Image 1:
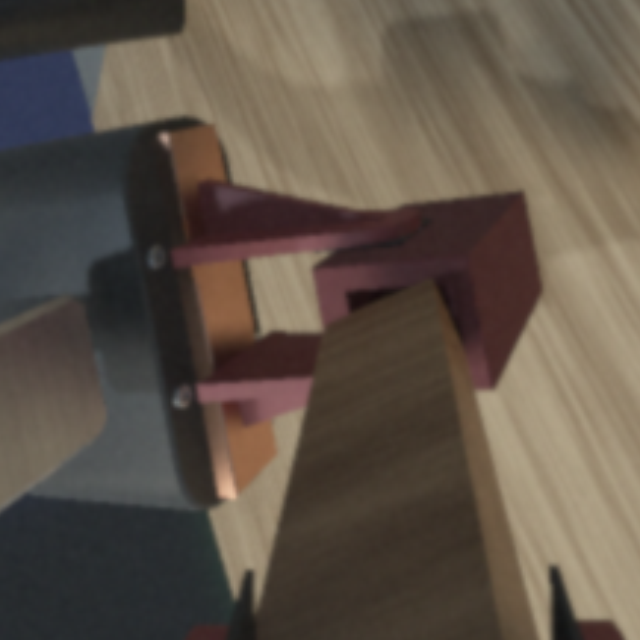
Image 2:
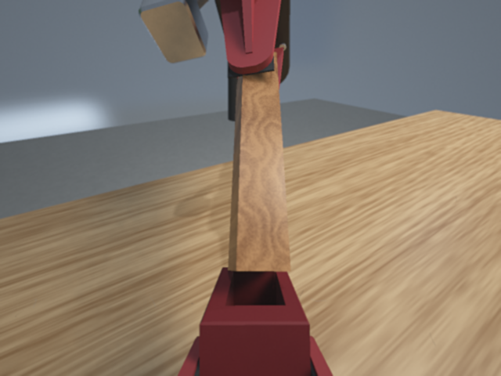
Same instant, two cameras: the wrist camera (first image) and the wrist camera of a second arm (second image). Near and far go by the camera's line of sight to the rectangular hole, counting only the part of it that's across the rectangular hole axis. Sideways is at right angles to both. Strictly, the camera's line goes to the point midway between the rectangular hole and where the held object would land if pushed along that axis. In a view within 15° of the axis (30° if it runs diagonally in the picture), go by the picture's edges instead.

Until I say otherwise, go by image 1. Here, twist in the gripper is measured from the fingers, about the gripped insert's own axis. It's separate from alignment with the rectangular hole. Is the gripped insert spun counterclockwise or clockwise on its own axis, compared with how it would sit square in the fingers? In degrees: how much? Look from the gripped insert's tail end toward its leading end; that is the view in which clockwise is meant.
counterclockwise, 22°

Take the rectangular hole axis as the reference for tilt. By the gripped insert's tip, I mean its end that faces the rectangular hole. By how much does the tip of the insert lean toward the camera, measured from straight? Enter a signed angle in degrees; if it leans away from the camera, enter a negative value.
-16°

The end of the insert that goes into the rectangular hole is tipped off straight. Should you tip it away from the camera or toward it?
toward

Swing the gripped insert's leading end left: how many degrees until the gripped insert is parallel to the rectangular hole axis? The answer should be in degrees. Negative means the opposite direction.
-14

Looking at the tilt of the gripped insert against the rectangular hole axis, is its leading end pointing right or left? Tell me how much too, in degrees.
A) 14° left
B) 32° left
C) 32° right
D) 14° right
A

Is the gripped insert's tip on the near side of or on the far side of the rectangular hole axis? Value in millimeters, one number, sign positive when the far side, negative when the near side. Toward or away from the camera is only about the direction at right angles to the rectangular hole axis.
0.1

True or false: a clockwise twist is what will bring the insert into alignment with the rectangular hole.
True

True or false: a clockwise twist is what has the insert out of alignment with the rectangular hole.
False
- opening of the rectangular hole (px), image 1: [404, 328]
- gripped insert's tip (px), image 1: [395, 339]
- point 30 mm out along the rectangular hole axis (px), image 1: [339, 402]
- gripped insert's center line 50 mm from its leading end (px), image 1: [399, 493]
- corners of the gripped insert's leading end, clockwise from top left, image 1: [325, 324], [432, 278], [465, 354], [359, 400]
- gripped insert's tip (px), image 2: [255, 270]
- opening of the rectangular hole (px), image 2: [254, 285]
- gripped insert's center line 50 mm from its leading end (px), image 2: [255, 145]
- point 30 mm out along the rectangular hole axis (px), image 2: [253, 195]
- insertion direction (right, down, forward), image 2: [0.01, 1.00, -0.01]
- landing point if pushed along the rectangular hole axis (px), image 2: [255, 285]
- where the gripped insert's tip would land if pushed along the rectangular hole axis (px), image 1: [404, 329]
